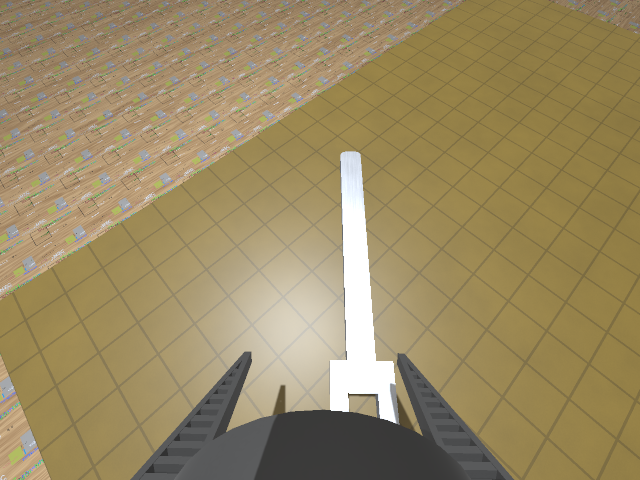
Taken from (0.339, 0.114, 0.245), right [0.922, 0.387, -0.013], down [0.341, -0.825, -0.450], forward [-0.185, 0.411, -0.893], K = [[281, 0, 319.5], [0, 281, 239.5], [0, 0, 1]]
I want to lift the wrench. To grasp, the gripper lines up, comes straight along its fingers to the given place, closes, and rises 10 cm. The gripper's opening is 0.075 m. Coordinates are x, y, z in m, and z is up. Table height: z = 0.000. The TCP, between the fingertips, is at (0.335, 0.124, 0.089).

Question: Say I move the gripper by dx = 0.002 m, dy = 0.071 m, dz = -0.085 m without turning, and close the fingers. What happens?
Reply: It's held firmly, and lifts cleanly.
